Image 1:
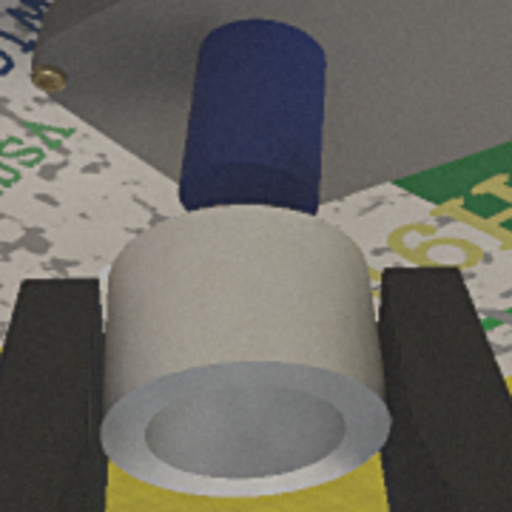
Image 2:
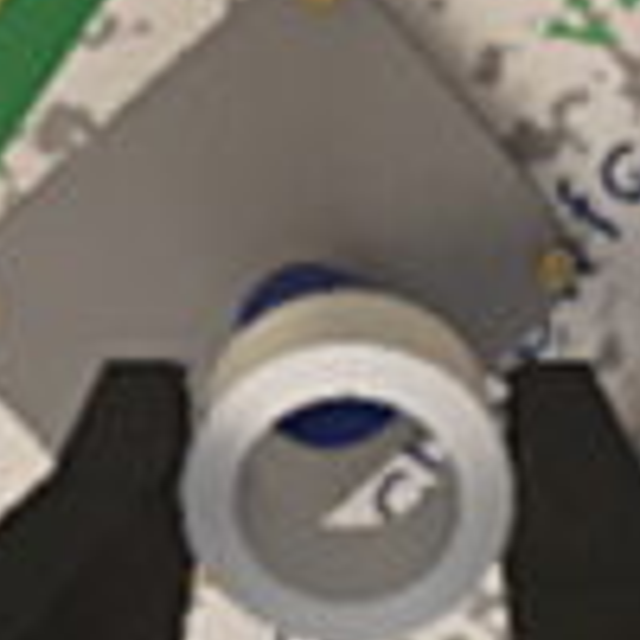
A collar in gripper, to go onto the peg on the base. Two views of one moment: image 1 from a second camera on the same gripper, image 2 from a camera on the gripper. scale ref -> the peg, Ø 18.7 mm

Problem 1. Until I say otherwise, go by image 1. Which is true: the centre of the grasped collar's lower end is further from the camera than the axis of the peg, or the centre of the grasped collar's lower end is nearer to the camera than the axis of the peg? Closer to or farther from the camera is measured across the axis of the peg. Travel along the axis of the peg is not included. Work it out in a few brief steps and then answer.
Image 1: leading end at (238, 281), peg at (248, 200)
Image 2: leading end at (347, 433), peg at (331, 371)
Let g be the gap along the axis, d the offset away from image 1's camera, and s the offset to the right in image 1
s ≈ -0.2 mm
In image 1 it looks 9.7 mm out along the axis: 0.86 g + 0.5 d = 9.7
In image 2 it looks 6.5 mm out along the axis: 0.25 g - 0.82 d - 0.51 s = 6.5
Solving: g = 13.4 mm, d = -3.7 mm
So: Nearer

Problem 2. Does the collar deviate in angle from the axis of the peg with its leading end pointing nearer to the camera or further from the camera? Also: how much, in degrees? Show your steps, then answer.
If it were straight, the collar would be seen about 64° from end-on
It's seen about 58° from end-on
Its back end leans 64 - 58 = 6° nearer to the camera, so its leading end points further from the camera
So: Further, 6°

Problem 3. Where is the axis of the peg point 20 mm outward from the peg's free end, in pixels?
(233, 347)

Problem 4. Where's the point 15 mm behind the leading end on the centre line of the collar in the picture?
(244, 400)

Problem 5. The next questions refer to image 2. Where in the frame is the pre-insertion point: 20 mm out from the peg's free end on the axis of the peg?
(355, 413)

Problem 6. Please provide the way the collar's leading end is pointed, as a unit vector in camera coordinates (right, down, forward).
[0.00, -0.26, 0.97]

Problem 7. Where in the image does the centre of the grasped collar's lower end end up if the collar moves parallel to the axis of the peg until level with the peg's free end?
(331, 403)

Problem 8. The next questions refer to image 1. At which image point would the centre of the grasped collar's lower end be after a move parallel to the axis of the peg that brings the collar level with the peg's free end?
(248, 185)
